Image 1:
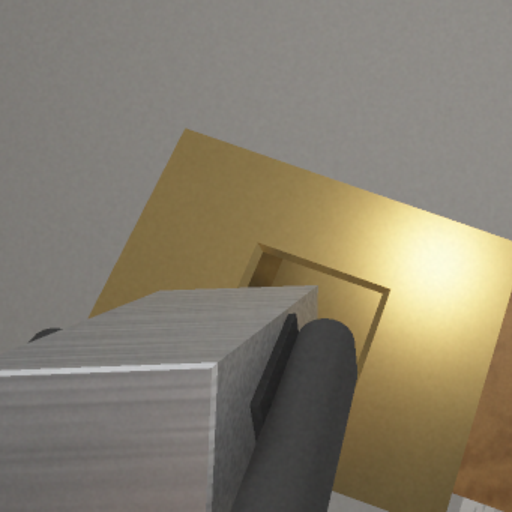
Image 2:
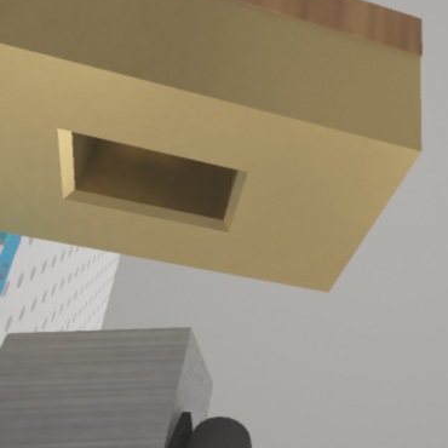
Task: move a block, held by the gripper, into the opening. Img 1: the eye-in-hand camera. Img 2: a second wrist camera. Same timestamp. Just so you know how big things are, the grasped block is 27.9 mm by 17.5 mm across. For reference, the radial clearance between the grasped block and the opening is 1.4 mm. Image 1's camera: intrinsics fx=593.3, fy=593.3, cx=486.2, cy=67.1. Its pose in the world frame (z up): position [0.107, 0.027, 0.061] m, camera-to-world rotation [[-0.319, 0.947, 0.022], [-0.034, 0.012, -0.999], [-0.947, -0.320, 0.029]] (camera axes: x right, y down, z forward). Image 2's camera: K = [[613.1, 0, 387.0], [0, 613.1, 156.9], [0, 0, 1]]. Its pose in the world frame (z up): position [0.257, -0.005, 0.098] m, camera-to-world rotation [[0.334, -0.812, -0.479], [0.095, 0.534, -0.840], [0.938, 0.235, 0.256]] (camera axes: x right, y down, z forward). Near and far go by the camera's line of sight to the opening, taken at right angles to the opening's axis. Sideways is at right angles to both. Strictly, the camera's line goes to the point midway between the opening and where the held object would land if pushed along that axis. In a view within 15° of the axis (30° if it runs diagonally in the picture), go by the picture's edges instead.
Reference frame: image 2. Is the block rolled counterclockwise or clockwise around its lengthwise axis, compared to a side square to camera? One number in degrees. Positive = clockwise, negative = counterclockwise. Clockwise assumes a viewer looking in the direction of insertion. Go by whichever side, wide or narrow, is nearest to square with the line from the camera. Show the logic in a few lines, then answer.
Across its tip, its midline runs from (33, 360) to (200, 355)
Square to the camera, that would run from (27, 341) to (200, 372)
So it's rolled about 25° counterclockwise
Answer: -25
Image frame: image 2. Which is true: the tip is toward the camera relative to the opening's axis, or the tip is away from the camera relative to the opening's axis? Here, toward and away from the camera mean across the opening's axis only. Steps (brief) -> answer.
Image 2: tip at (117, 357), opening at (152, 186)
Image 1: tip at (238, 339), opening at (303, 316)
Let g be the gap along the axis, d the offset away from image 2's camera, and s the offset to the right in image 2
s ≈ 3.1 mm
In image 2 it looks 28.2 mm out along the axis: 0.84 g + 0.54 d - 0.01 s = 28.2
In image 1 it looks 11.3 mm out along the axis: 0.21 g - 0.68 d + 0.7 s = 11.3
Solving: g = 35.2 mm, d = -2.5 mm
Answer: Toward
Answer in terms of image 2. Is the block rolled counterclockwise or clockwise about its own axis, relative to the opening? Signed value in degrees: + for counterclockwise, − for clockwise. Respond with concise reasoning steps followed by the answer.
Across its tip, its midline runs from (33, 360) to (200, 355)
Matched to the opening, that would run from (27, 345) to (201, 369)
So it's rolled about 20° counterclockwise
Answer: 20
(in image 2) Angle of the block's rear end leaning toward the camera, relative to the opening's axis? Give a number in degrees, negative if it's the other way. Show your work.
If it were straight, the block would be seen about 72° from end-on
It's seen about 62° from end-on
Its rear end leans 72 - 62 = 10° toward the camera, so its tip points away from the camera
Answer: 10
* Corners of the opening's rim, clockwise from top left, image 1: (260, 251), (381, 294), (348, 385), (222, 340)
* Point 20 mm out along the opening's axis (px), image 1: (282, 325)
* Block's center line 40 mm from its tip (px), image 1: (94, 445)
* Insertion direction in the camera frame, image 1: [-0.08, 0.31, 0.95]
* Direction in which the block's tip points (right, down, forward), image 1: [-0.02, 0.16, 0.99]
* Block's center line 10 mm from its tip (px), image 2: (98, 418)
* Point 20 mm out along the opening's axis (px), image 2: (122, 276)
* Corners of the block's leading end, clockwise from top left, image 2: (12, 332), (189, 327), (210, 380), (52, 385)
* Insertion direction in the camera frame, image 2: [0.02, -0.78, 0.63]
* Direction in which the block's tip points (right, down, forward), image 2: [-0.04, -0.67, 0.74]
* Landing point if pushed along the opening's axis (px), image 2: (170, 184)
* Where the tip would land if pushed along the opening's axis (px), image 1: (286, 321)
